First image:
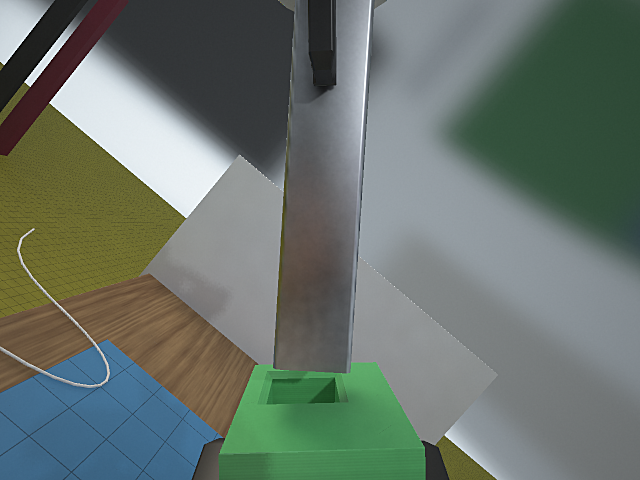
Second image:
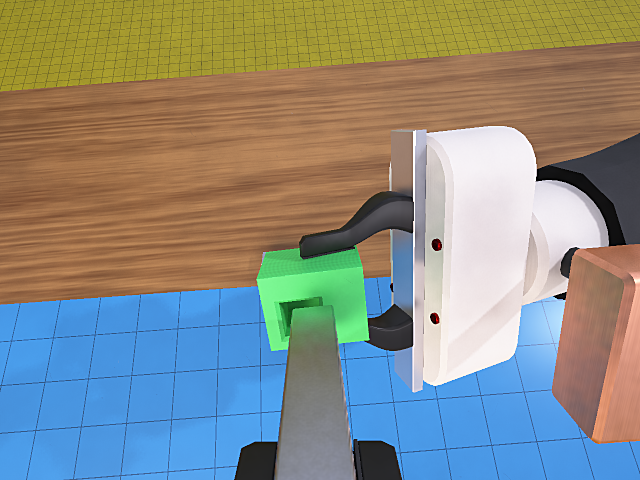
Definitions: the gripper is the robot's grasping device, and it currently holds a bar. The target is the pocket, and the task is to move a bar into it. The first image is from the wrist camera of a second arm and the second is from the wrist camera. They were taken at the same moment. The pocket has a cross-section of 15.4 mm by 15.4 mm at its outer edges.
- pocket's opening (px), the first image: [303, 385]
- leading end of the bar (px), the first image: [312, 357]
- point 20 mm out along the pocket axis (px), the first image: [302, 296]
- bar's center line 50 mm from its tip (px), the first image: [327, 118]
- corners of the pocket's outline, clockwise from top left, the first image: [272, 373], [334, 371], [340, 399], [265, 401]
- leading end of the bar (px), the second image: [314, 325]
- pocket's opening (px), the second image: [301, 319]
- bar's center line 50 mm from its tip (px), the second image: [316, 433]
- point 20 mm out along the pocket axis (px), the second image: [299, 352]
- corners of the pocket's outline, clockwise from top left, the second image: [278, 304], [318, 300], [323, 334], [284, 338]
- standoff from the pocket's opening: 8 mm
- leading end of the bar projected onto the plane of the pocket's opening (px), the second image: [314, 313]
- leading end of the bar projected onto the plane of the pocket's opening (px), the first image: [312, 395]
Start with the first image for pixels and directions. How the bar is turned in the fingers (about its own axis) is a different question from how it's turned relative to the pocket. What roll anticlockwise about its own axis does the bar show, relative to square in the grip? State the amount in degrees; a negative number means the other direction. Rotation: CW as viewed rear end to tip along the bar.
6
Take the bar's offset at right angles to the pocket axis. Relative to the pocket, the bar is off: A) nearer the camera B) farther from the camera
A
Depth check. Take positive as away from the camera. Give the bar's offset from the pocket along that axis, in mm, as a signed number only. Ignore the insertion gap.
-6
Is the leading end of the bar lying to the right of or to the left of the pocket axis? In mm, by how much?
right, 2 mm
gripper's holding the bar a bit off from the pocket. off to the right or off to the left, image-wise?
to the right
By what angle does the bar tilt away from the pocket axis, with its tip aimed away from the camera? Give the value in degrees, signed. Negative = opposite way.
1
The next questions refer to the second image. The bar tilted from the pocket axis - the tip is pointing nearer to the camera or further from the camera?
further
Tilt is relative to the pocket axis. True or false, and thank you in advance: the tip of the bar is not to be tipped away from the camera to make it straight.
True
